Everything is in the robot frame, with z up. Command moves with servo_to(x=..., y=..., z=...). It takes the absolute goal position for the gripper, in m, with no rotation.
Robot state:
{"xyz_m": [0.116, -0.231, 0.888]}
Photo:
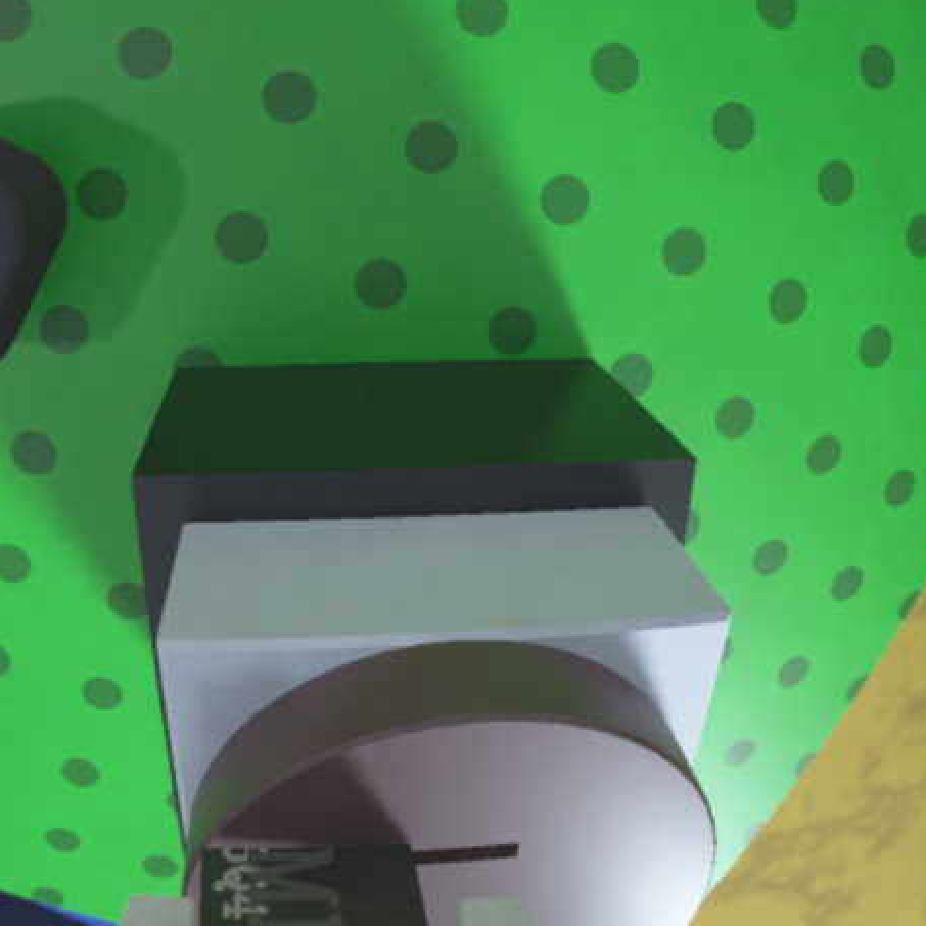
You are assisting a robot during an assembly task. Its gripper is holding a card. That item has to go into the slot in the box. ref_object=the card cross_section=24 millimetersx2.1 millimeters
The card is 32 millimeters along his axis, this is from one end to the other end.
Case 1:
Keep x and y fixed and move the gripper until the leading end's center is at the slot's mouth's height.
servo_to(x=0.116, y=-0.231, z=0.887)
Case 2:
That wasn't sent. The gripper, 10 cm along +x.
servo_to(x=0.216, y=-0.231, z=0.888)
